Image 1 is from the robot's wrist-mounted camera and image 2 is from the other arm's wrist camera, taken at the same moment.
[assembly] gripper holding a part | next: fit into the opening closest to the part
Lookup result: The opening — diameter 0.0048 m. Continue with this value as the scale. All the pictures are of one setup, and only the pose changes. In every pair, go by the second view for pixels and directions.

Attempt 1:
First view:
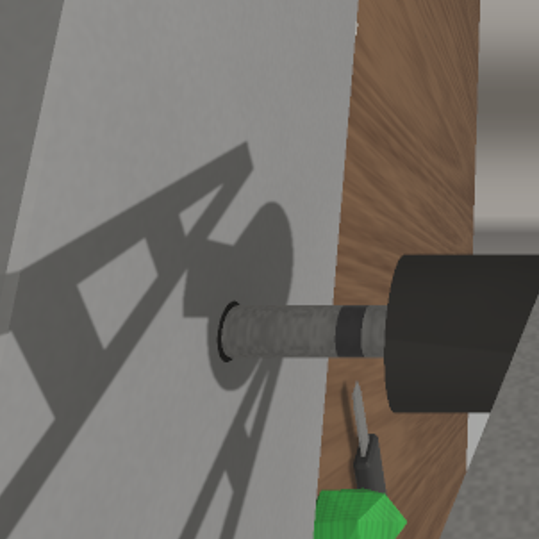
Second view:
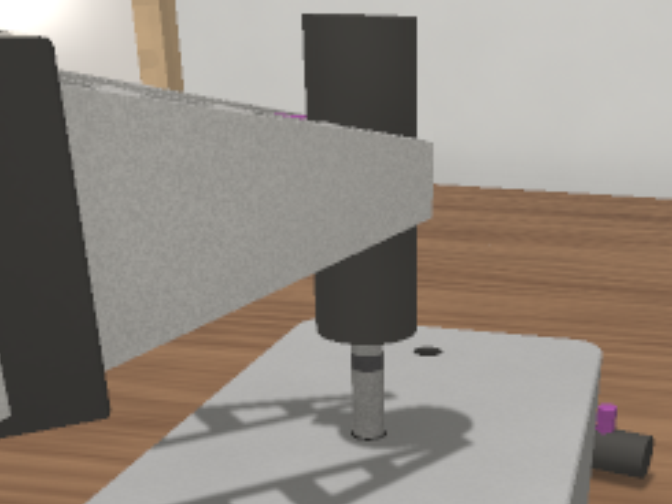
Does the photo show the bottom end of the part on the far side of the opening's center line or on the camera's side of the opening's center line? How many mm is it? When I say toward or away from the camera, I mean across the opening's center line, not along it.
0 mm

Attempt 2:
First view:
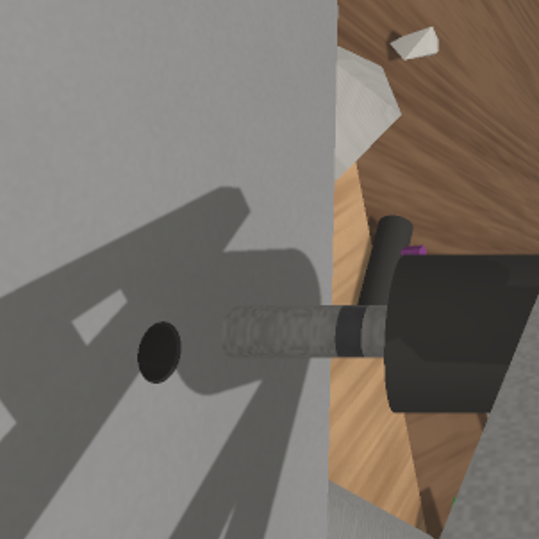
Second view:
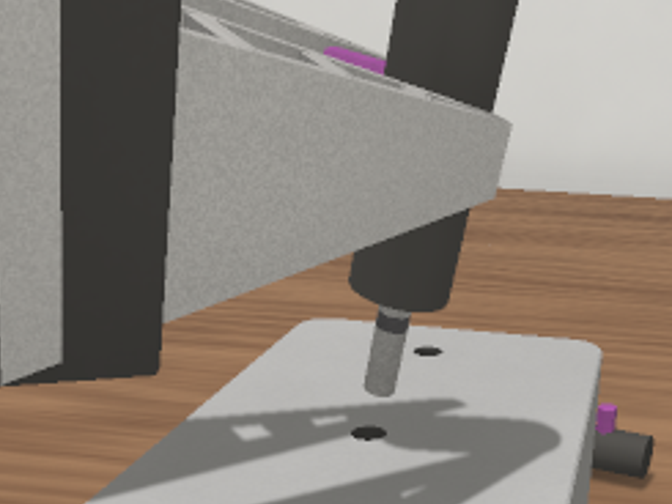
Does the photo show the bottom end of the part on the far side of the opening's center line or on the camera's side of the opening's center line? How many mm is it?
1 mm to the far side

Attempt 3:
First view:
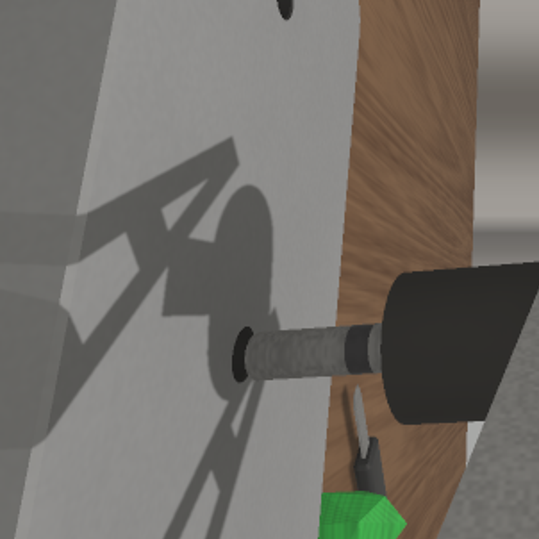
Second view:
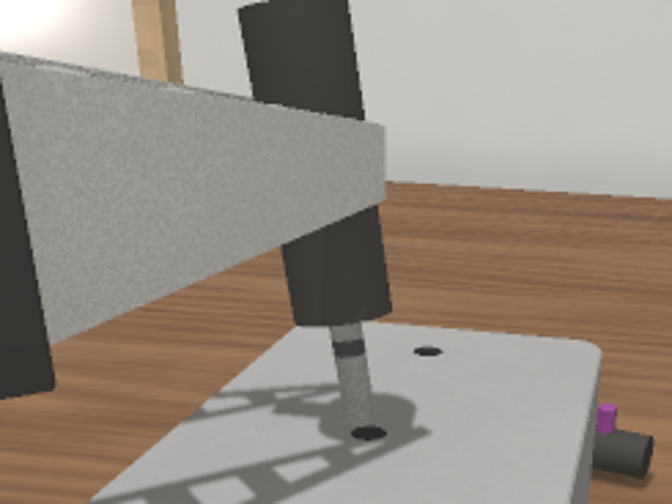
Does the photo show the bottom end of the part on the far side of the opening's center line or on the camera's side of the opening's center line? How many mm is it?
0 mm

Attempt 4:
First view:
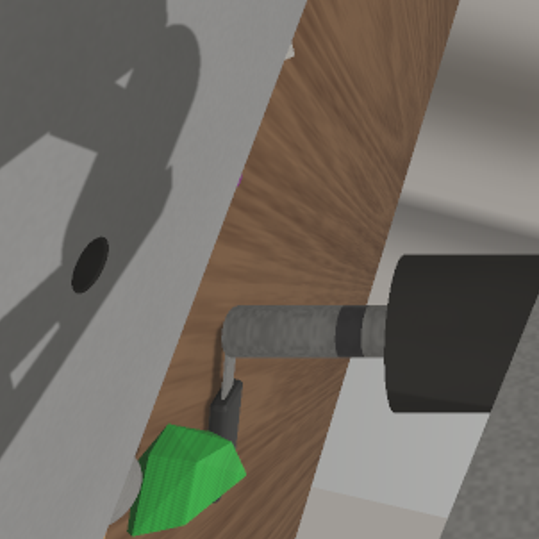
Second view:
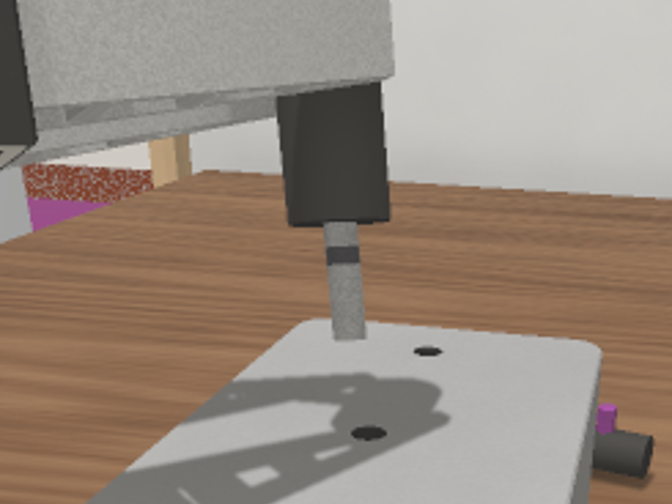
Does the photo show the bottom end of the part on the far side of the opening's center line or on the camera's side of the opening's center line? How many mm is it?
2 mm to the camera's side
